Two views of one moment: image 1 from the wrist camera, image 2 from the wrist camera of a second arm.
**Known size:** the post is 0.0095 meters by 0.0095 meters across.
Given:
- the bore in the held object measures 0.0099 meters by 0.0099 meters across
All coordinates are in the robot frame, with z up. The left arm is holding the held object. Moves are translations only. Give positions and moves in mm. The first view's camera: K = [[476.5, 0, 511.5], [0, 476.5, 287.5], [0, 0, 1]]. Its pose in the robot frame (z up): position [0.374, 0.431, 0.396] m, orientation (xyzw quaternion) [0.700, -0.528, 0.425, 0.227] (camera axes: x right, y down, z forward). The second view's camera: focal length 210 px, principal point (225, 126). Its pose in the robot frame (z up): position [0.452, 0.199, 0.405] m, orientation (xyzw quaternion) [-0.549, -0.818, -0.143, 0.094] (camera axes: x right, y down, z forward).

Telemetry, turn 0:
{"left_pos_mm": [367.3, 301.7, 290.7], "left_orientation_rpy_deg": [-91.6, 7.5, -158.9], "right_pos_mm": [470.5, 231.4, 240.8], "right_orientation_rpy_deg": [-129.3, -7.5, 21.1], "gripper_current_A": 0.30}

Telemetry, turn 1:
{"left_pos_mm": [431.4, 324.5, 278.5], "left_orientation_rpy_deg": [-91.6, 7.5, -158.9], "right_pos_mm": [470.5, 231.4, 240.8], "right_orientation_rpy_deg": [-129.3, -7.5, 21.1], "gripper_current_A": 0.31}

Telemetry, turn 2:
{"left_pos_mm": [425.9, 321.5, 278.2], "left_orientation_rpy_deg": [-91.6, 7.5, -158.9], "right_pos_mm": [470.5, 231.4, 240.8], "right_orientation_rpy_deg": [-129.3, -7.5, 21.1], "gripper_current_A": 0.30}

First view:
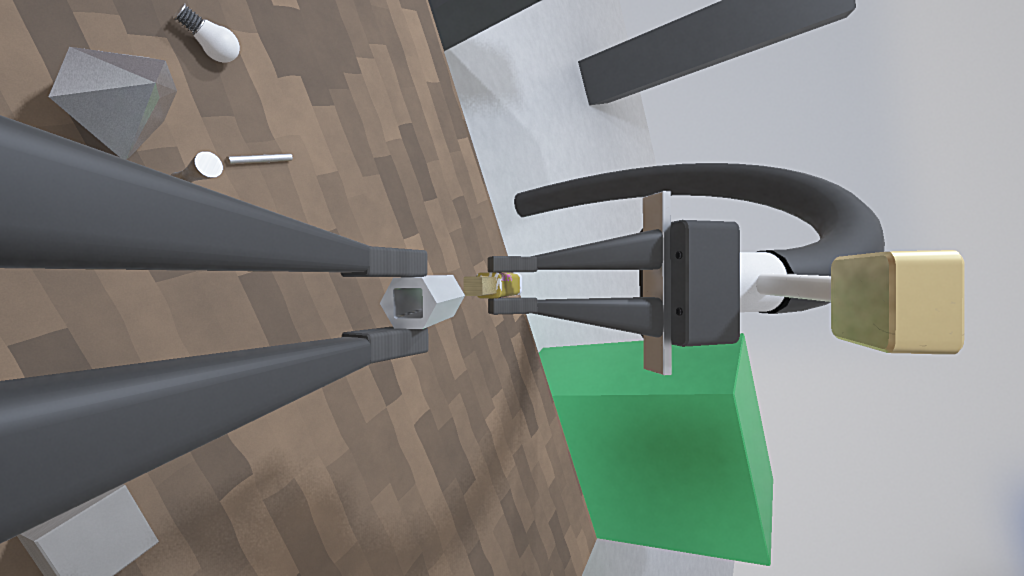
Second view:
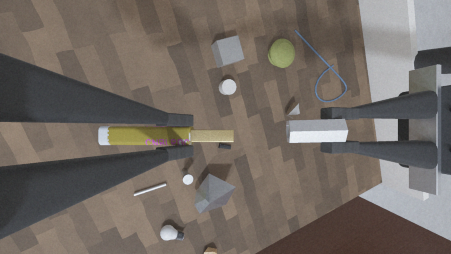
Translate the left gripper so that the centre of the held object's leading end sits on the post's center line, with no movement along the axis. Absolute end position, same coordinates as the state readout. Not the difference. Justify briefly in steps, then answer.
Now at [425.9, 321.5, 278.2]
Move by [3.1, 0.5, 2.0]
x: 425.9 + 3.1 = 429.0
y: 321.5 + 0.5 = 322.0
z: 278.2 + 2.0 = 280.2
Answer: [429.0, 322.0, 280.2]

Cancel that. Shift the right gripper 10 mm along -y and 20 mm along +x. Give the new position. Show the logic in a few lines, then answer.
Now at [470.5, 231.4, 240.8]
Move by [20.0, -10.0, 0.0]
x: 470.5 + 20.0 = 490.5
y: 231.4 - 10.0 = 221.4
z: 240.8 + 0.0 = 240.8
Answer: [490.5, 221.4, 240.8]

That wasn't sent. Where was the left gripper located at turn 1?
[431.4, 324.5, 278.5]
